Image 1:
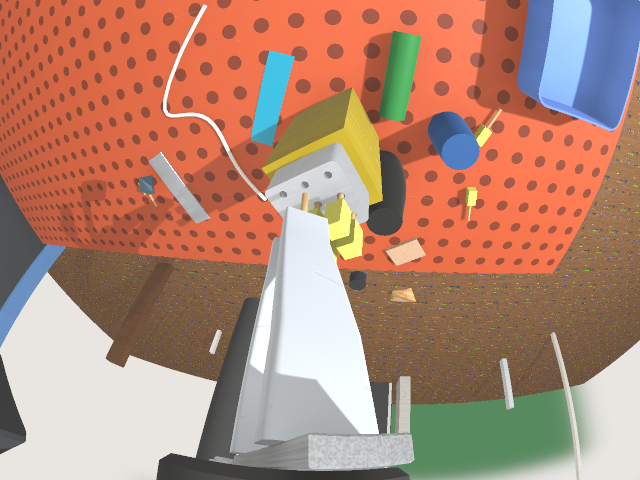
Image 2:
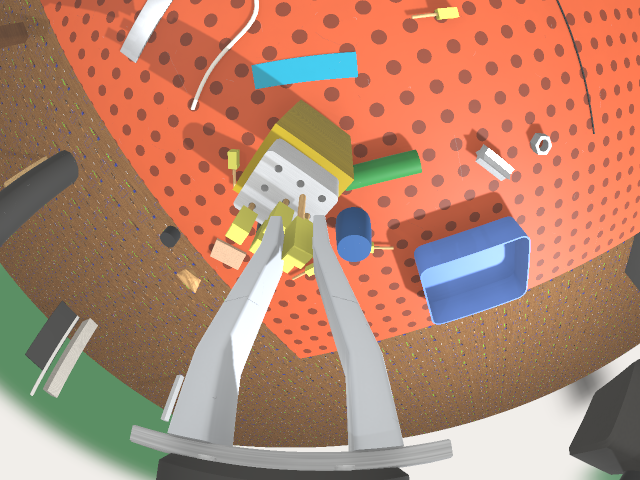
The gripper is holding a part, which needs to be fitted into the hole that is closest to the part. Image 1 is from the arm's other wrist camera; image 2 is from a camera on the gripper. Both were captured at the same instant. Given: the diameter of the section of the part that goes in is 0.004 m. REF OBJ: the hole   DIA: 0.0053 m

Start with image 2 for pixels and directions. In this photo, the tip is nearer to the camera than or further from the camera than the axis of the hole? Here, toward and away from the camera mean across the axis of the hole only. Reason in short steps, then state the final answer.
Image 2: tip at (302, 196), hole at (300, 183)
Image 1: tip at (305, 195), hole at (304, 184)
Let g be the gap along the axis, d the offset away from image 2's camera, and s the offset to the right in image 2
s ≈ 3.6 mm
In image 2 it looks 7.1 mm out along the axis: 0.43 g + 0.9 d - 0.02 s = 7.1
In image 1 it looks 2.4 mm across the axis (right is positive): 0.93 d + 0.37 s = 2.4
Solving: g = 14.3 mm, d = 1.1 mm
=> Further
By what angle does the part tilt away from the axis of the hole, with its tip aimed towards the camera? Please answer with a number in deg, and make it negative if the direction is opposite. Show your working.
Tip at (302, 196)
50 mm back along its center line: (297, 257)
If it were straight, that would be at (289, 246)
The difference has a component of 8.1 px further from the camera
At about 1.68 px/mm, that's 8.1 / 1.68 = 4.8 mm
Its back end leans asin(4.8 / 50) = 6° that way, so its tip points nearer to the camera
=> 6
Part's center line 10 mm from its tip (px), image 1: (304, 204)
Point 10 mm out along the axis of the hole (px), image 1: (301, 193)
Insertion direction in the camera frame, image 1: [0.13, -0.68, 0.72]
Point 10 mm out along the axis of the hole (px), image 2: (298, 190)
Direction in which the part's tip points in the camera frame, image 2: [-0.01, -0.68, 0.74]
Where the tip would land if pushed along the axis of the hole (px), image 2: (305, 186)
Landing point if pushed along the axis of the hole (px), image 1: (309, 182)
